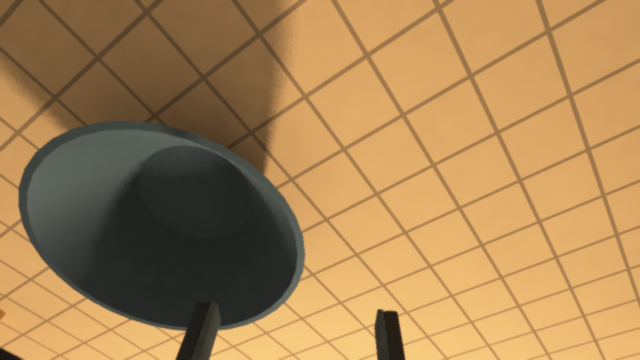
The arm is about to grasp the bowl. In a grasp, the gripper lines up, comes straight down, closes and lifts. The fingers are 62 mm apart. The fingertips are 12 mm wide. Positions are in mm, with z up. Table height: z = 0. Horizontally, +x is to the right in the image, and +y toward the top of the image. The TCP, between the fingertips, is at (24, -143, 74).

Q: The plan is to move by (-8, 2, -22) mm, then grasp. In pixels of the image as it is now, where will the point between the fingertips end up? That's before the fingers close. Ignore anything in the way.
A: (284, 269)

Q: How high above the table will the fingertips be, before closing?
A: 52 mm

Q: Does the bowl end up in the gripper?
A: No

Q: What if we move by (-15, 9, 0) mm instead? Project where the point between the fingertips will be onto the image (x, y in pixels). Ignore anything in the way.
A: (256, 298)

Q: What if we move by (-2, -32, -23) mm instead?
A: (299, 315)
